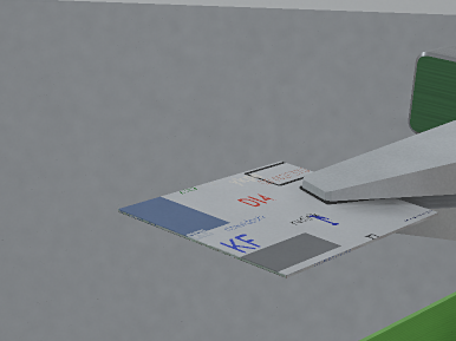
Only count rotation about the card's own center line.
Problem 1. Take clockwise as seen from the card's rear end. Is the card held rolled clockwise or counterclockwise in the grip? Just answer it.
Counterclockwise
